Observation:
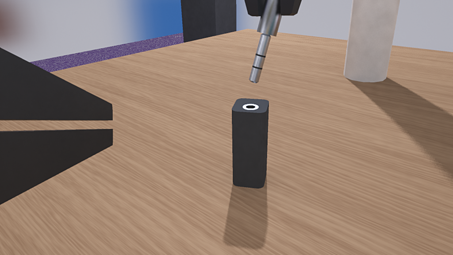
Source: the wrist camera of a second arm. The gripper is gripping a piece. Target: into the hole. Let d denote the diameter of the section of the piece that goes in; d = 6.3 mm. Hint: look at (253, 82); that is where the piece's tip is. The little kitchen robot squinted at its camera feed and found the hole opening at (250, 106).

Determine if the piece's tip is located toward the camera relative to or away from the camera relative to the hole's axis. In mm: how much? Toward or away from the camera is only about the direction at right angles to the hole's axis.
Toward, 3.6 mm

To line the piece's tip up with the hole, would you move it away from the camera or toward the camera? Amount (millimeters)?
Away, 3.6 mm
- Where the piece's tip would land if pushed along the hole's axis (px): (252, 109)
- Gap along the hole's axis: 18.2 mm

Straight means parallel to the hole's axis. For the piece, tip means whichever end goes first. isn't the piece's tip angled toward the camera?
yes

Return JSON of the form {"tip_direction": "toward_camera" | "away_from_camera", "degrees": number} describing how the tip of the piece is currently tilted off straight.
{"tip_direction": "toward_camera", "degrees": 9}

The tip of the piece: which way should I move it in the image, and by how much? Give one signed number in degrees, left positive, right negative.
-15°

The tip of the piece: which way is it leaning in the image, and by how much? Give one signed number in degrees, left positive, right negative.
15°
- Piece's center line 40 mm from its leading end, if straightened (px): (254, 15)
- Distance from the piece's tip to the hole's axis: 4.0 mm
